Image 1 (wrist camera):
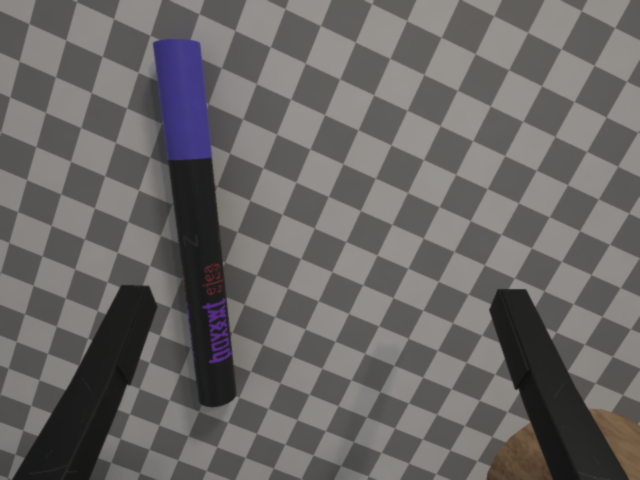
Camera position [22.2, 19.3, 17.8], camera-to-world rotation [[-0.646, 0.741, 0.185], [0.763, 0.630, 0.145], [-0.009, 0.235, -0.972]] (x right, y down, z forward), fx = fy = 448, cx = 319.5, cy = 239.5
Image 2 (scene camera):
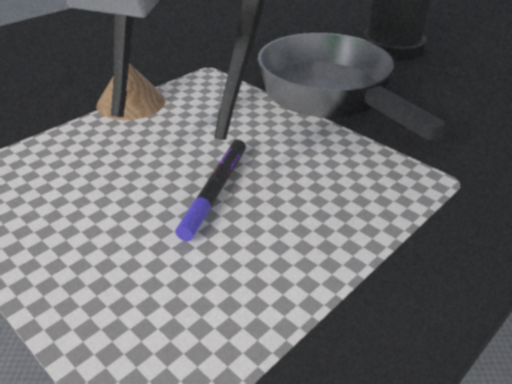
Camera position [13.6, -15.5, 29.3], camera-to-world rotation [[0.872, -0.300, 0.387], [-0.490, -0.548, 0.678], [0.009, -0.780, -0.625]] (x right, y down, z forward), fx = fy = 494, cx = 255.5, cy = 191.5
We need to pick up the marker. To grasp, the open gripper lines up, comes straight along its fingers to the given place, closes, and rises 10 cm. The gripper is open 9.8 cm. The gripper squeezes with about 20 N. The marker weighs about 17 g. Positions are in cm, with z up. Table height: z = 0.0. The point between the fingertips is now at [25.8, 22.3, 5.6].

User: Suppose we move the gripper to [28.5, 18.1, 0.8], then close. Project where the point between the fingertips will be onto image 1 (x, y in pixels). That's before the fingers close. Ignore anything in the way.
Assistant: [195, 238]

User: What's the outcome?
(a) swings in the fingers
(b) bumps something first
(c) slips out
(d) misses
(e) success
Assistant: e

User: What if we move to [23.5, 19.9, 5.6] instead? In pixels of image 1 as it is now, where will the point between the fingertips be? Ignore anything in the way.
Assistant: [310, 183]

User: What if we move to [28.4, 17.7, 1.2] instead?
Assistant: [185, 230]

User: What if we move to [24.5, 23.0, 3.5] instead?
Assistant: [364, 259]

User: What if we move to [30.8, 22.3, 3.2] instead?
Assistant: [232, 373]

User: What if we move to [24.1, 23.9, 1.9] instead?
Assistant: [386, 254]

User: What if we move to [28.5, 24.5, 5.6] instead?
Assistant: [320, 403]

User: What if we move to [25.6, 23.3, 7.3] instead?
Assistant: [357, 342]
